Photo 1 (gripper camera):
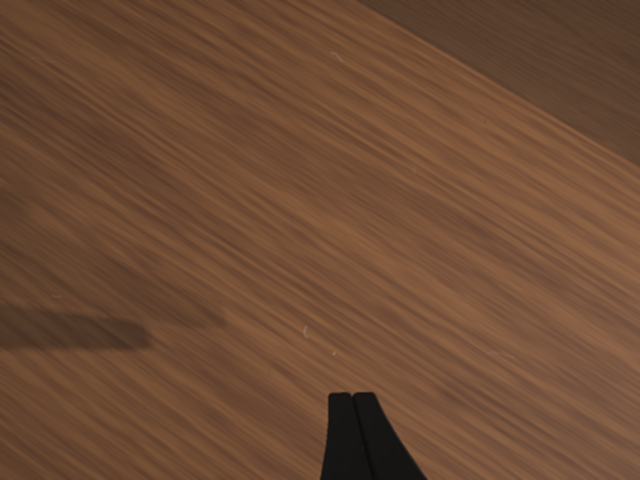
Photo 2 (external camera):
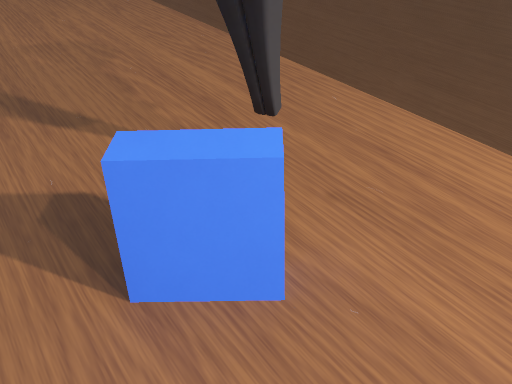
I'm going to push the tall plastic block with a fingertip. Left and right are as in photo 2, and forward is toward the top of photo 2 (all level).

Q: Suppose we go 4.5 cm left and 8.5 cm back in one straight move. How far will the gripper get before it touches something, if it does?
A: About 6.7 cm
